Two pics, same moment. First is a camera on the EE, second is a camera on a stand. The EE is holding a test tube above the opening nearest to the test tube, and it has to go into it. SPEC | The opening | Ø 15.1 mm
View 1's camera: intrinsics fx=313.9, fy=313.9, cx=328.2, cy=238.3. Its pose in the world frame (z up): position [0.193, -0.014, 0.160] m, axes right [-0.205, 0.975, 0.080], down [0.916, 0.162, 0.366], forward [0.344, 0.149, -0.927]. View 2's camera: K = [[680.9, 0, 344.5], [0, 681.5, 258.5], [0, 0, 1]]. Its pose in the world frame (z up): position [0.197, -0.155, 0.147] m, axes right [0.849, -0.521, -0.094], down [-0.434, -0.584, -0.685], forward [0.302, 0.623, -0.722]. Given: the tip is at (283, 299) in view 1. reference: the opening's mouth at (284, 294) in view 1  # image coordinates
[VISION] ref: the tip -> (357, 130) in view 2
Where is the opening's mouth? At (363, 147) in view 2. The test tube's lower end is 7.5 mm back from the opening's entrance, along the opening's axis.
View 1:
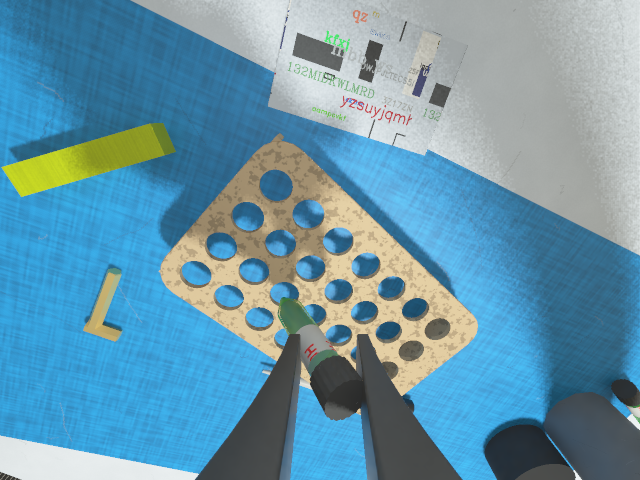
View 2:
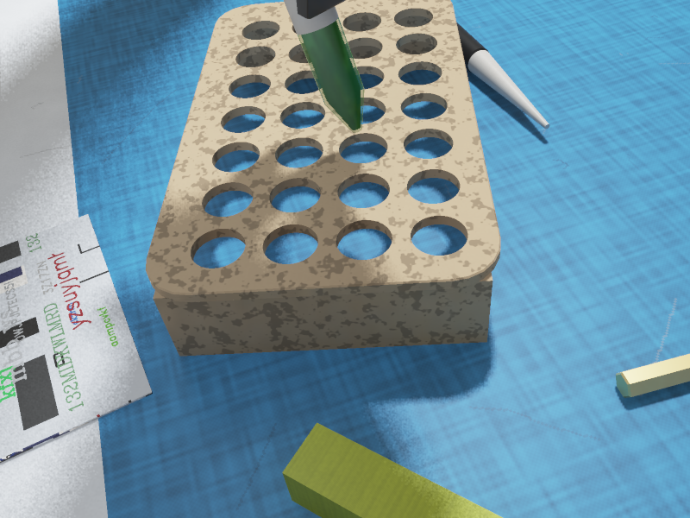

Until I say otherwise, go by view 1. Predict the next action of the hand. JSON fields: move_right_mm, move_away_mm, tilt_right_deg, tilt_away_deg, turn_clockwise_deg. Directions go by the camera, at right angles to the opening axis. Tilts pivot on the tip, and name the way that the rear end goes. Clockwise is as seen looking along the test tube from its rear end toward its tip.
{"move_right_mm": 0.3, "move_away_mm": 1.8, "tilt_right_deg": -20, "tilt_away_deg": 4, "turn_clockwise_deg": 0}
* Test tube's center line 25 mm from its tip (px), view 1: (301, 327)
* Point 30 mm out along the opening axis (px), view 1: (280, 332)
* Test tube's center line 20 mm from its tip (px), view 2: (333, 67)
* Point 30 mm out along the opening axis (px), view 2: (355, 60)
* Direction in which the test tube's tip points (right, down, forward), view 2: [0.34, 0.80, 0.50]
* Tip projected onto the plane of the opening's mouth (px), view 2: (359, 150)
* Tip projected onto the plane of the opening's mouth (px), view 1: (284, 291)
